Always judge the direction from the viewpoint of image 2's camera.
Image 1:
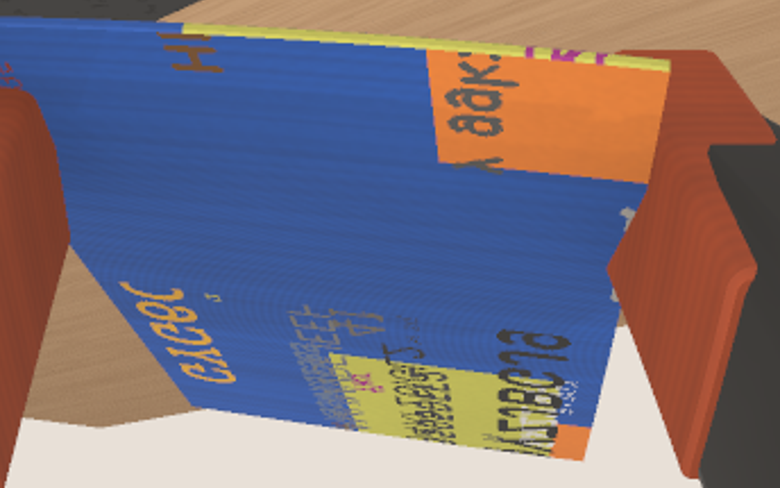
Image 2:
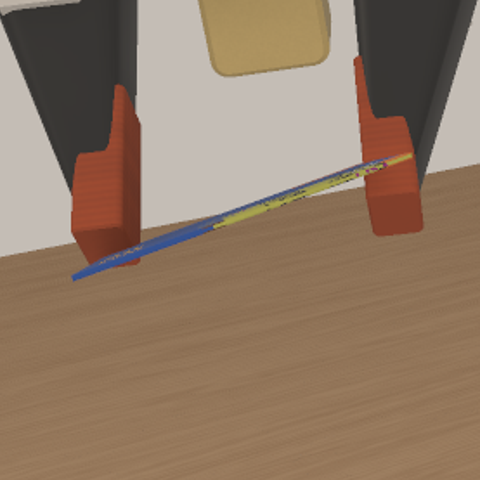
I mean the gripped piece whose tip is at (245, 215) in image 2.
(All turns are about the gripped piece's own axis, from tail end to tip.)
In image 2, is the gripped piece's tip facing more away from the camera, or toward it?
Toward

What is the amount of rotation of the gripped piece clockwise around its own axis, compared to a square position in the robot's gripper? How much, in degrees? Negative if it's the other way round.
-13

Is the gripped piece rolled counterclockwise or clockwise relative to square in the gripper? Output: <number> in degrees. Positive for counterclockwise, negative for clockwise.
13
